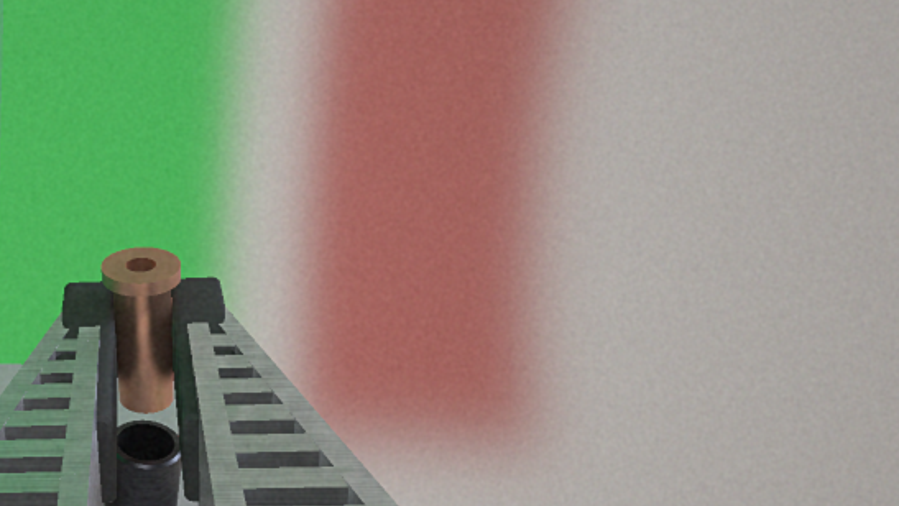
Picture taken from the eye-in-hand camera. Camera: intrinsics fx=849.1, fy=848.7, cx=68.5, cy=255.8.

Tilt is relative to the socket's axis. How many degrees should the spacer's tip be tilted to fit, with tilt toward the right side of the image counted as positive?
-5.7°
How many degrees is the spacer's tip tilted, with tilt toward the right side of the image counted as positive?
5.7°
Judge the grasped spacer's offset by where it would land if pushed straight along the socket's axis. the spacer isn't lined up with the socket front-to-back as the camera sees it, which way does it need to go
forward, toward the camera
